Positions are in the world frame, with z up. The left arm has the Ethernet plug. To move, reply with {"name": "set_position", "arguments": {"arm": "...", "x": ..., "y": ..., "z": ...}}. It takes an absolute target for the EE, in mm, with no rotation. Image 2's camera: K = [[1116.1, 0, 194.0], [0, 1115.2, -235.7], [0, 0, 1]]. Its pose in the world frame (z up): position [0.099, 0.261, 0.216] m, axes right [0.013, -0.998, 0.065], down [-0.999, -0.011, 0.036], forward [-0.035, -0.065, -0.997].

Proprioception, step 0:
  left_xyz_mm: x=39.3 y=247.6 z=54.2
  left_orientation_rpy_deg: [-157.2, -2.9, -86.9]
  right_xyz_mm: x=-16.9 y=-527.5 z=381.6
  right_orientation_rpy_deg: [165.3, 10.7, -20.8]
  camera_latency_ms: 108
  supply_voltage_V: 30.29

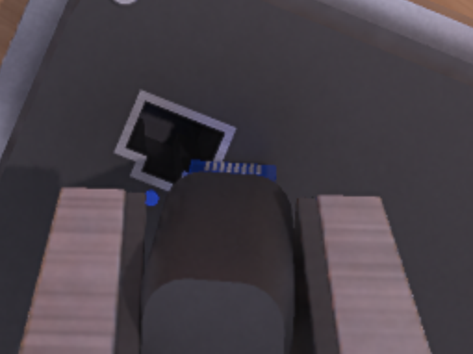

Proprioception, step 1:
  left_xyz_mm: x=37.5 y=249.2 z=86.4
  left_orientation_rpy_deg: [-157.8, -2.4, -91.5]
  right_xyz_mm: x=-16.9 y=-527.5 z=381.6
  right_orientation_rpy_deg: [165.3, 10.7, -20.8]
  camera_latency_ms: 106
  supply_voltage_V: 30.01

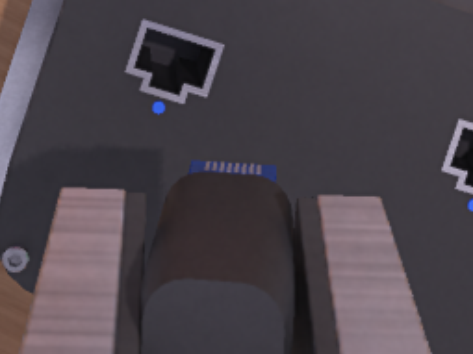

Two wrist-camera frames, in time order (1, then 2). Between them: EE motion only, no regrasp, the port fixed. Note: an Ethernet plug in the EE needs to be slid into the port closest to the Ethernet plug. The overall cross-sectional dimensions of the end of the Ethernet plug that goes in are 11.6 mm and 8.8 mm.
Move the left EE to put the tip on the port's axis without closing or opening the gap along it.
{"name": "set_position", "arguments": {"arm": "left", "x": 45.3, "y": 255.7, "z": 86.4}}
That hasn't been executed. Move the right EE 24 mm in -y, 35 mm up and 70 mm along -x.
{"name": "set_position", "arguments": {"arm": "right", "x": -86.9, "y": -551.5, "z": 416.6}}
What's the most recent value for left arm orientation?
[-157.8, -2.4, -91.5]
